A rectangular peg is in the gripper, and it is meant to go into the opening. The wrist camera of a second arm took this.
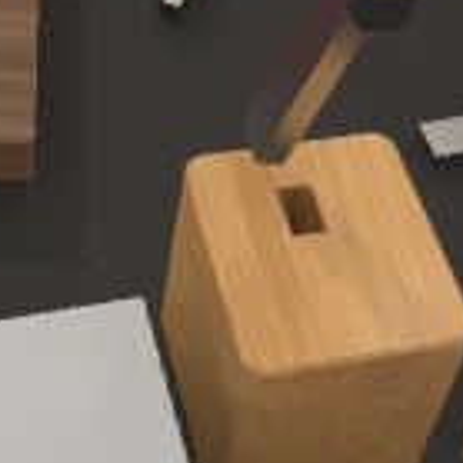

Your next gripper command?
Tilt the rectangular peg's upper end 14° left and 9° to the near side, pivoting on its bottom. Move the rectangular peg 11 mm right and 9 mm to the near side. Then push it straight in.
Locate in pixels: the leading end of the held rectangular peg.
x=261, y=144
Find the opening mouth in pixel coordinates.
x=301, y=209
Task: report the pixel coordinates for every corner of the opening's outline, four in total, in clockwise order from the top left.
x=276, y=188, x=309, y=183, x=327, y=230, x=293, y=235
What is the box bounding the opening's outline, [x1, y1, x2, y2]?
[276, 183, 327, 235]
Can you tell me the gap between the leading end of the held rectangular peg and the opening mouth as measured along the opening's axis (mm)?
5
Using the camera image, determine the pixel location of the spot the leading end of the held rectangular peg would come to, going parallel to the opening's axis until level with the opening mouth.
x=258, y=159
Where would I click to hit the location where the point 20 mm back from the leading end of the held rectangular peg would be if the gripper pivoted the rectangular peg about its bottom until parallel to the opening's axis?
x=275, y=80
